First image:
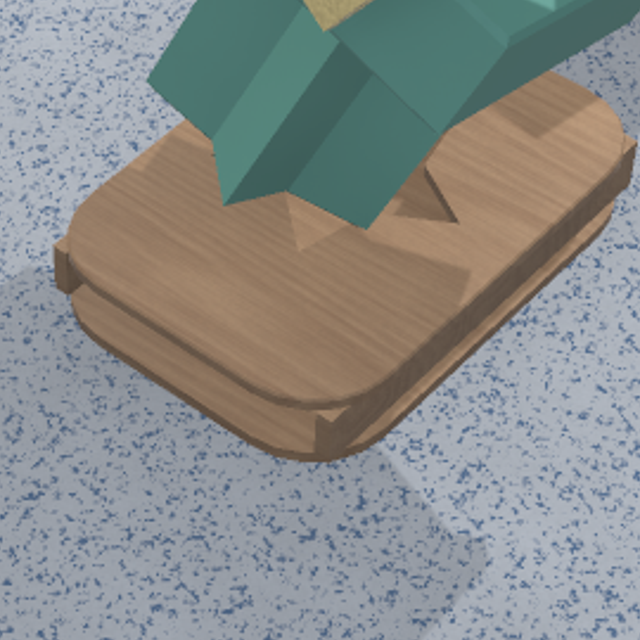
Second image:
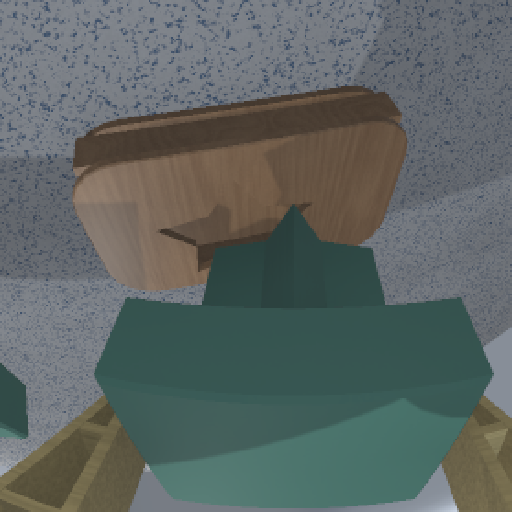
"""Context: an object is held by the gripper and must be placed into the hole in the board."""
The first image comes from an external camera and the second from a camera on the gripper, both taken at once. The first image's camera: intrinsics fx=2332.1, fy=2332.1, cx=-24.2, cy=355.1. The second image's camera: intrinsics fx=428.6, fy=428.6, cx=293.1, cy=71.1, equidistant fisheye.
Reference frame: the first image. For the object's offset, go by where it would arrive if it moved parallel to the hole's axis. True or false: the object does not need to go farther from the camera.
False
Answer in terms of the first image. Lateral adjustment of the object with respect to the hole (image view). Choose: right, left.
Right
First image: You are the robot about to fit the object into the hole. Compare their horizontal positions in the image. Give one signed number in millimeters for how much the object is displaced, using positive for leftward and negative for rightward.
+13.6 mm
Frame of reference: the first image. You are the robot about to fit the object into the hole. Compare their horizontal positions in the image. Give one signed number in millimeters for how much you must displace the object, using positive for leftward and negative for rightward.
-13.6 mm
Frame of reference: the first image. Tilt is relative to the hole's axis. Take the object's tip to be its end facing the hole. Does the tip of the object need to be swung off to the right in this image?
Yes.
